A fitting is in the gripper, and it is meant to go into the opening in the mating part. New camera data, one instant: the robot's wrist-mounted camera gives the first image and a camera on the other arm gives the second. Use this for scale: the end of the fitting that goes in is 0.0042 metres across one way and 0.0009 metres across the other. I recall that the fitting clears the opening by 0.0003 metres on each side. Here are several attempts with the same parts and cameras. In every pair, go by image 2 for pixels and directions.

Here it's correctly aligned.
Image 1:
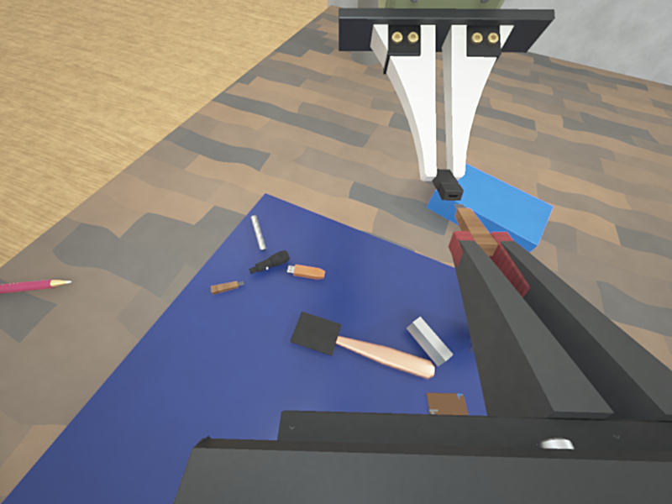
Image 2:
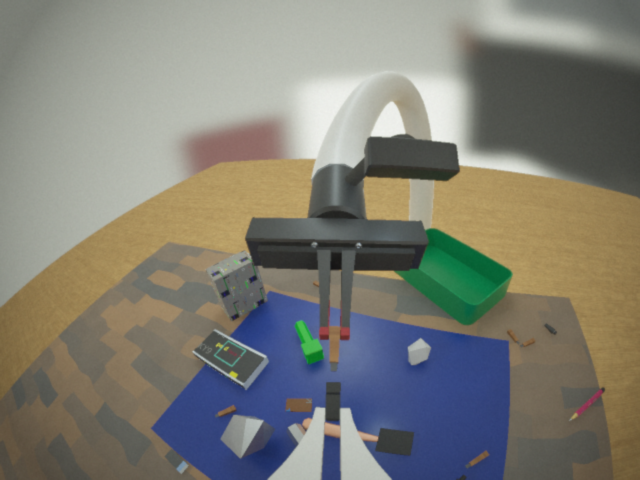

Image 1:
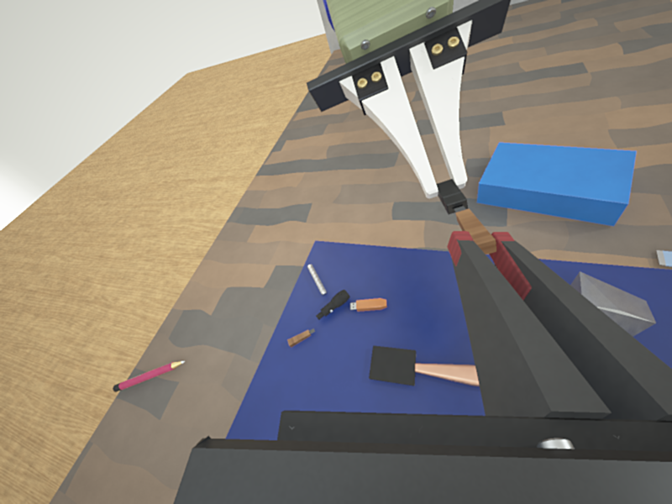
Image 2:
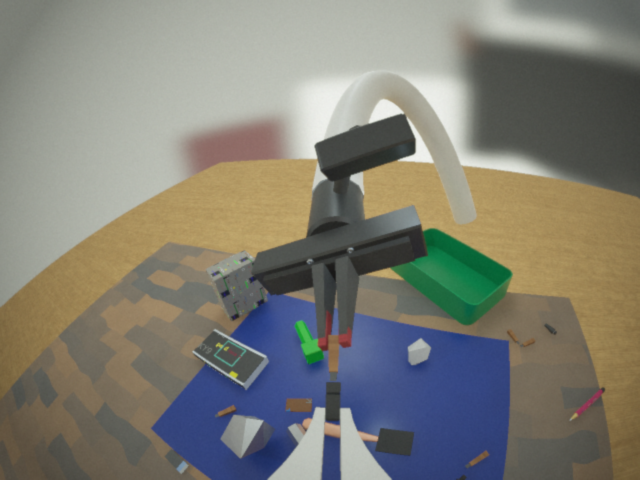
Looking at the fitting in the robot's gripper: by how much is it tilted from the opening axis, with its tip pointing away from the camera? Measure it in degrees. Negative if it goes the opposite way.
0

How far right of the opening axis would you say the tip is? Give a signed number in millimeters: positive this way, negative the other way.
-0.2

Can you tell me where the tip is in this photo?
(333, 381)

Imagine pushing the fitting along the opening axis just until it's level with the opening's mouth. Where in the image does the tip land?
(333, 382)

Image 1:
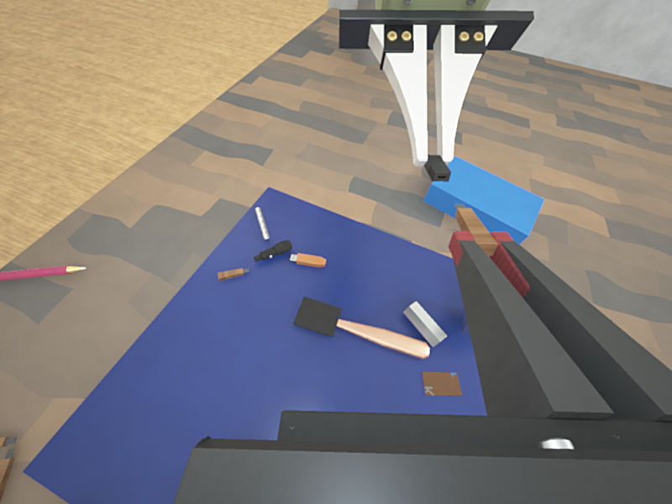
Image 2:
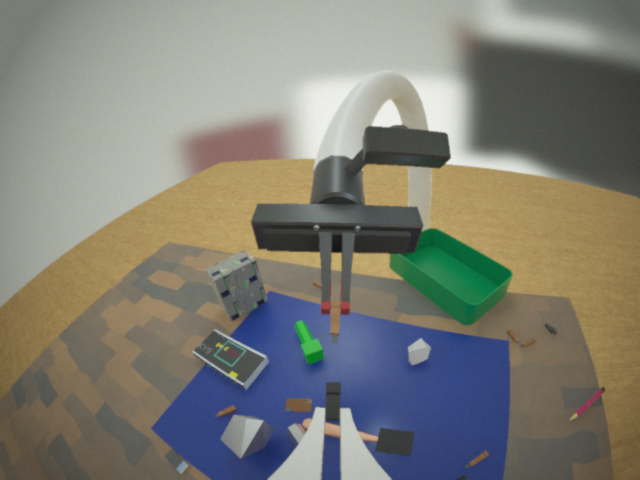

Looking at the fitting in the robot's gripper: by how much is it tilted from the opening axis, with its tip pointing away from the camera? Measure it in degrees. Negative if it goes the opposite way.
0

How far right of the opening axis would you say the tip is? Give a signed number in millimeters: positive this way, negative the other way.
0.0

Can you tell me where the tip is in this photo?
(334, 342)

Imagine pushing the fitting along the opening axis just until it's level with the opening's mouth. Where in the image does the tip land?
(333, 382)

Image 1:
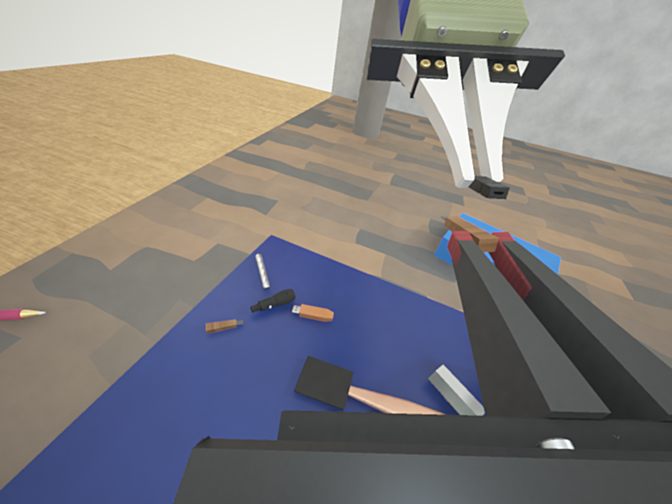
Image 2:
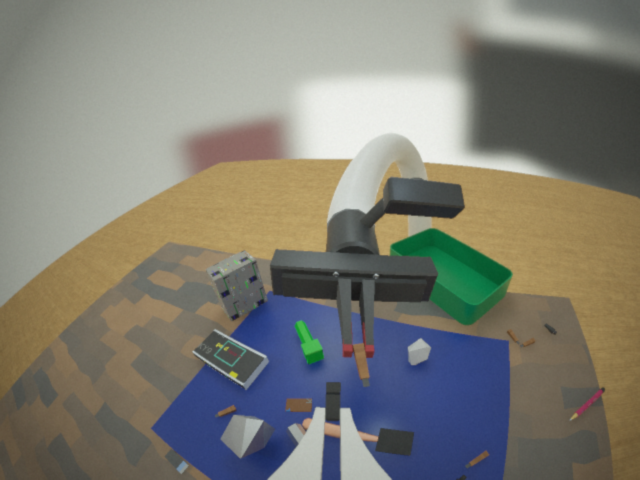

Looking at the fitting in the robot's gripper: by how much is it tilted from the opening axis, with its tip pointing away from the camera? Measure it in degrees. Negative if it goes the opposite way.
1

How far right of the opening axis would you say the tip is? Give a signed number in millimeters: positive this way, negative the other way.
20.4

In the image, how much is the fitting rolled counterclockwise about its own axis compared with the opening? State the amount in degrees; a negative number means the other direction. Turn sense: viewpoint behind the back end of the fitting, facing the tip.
2

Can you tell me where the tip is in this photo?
(366, 386)

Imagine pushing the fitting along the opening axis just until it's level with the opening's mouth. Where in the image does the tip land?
(366, 387)

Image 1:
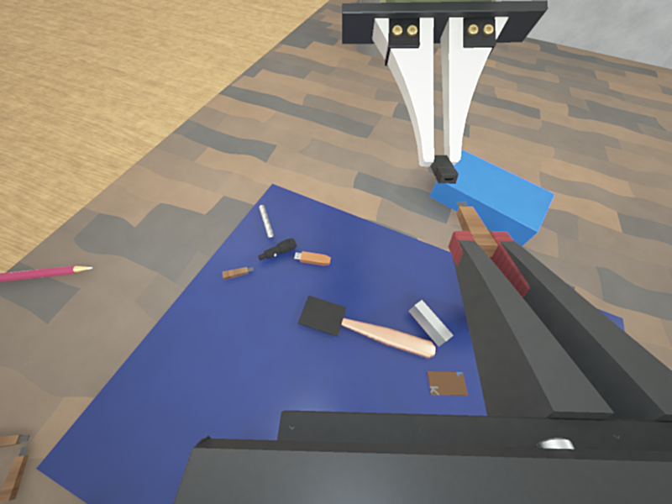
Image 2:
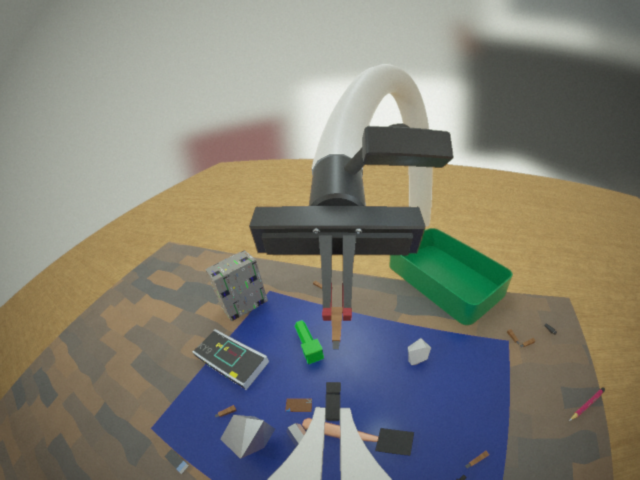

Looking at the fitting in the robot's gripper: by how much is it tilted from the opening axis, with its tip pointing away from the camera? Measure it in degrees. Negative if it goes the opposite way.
-1

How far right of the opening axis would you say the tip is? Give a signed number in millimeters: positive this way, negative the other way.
1.0

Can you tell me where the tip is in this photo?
(335, 349)

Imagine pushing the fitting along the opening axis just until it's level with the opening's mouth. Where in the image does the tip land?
(335, 382)
